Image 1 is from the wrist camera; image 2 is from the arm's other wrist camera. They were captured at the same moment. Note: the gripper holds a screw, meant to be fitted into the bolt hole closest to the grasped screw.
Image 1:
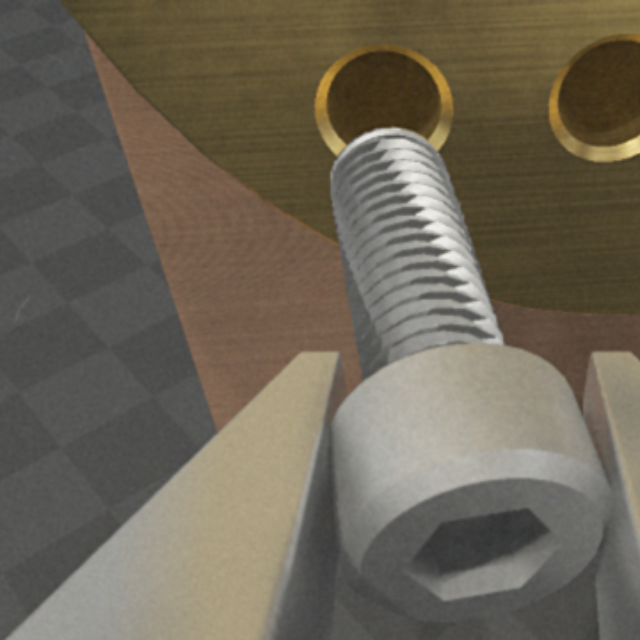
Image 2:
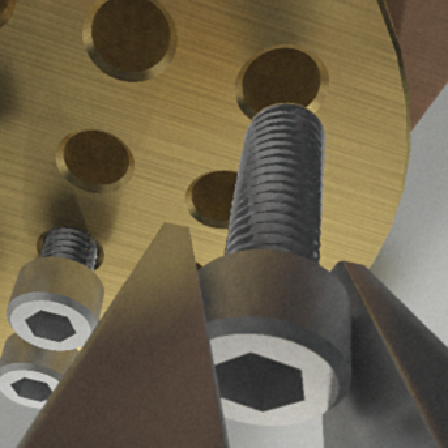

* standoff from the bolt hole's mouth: 22.0 mm
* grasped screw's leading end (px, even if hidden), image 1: (387,179)
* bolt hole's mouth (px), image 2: (281,88)
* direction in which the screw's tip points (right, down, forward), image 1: [-0.20, -0.73, 0.66]
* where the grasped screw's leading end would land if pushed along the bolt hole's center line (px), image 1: (383,113)
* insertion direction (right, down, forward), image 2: [0.11, -0.75, 0.65]
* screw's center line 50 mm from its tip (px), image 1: (441,390)
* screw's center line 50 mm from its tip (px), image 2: (269,277)
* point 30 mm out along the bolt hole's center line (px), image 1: (391,207)
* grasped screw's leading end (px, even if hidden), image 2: (284,135)
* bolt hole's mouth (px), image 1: (384,112)
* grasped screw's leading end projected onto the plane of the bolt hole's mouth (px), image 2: (281,88)
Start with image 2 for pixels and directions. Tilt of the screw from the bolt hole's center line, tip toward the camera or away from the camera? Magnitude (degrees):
away, 2.4 degrees
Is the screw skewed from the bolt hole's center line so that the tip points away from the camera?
yes
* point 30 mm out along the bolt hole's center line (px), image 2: (285,155)
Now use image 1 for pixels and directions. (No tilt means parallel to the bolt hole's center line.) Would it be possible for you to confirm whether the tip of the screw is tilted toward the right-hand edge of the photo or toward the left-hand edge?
It is tilted toward the left-hand edge.
